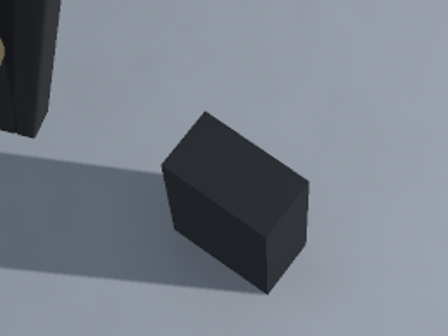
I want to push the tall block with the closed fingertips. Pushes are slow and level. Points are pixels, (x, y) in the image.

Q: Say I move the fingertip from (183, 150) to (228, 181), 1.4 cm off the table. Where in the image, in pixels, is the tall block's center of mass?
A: (237, 207)

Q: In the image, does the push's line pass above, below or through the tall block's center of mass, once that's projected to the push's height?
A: Above it

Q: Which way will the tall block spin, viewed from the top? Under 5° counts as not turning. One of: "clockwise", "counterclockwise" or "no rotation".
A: clockwise
